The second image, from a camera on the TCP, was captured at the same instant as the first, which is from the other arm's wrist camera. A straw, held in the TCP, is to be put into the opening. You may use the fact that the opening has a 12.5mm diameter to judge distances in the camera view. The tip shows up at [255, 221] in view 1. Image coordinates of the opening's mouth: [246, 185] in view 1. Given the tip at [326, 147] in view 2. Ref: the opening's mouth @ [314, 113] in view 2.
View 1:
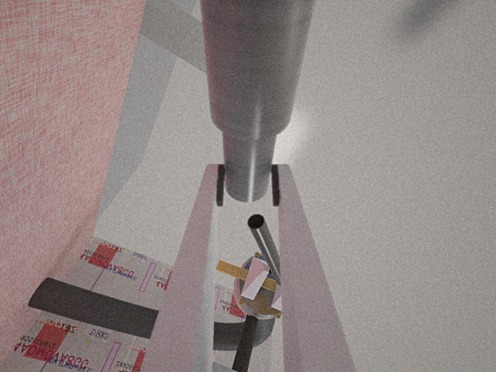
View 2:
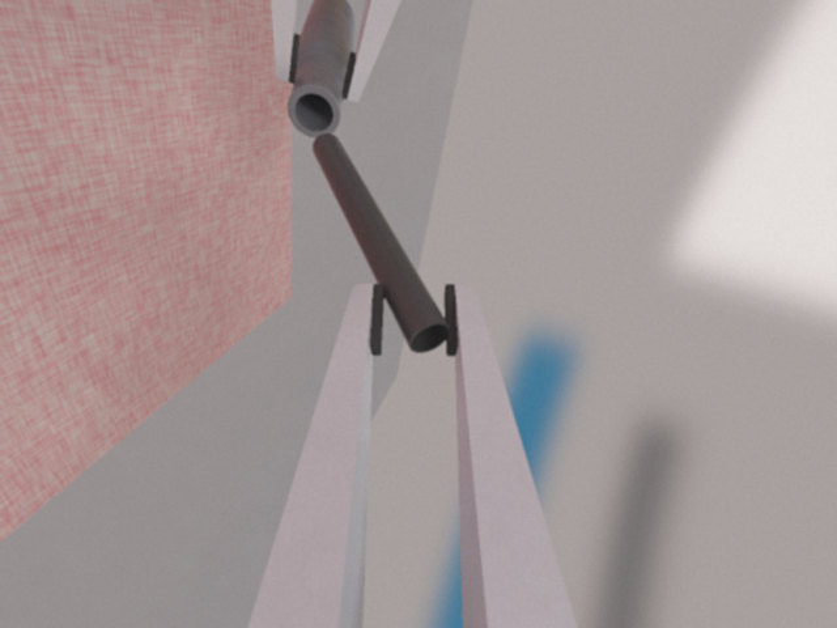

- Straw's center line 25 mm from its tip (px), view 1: [266, 245]
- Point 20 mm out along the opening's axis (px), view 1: [245, 211]
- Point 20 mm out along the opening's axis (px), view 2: [308, 140]
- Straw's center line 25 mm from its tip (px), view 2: [351, 193]
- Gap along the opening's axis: 25.2 mm
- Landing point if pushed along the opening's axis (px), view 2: [331, 112]
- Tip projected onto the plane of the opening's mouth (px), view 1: [260, 189]
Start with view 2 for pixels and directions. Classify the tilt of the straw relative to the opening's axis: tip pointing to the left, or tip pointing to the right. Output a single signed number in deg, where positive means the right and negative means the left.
-17.7
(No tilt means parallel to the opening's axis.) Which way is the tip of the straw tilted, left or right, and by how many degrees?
Left, 17.7 degrees
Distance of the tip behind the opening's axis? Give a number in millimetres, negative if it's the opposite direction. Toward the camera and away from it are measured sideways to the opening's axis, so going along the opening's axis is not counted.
-1.8
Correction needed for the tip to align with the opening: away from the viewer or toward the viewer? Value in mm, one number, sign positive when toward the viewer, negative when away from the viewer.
-1.8
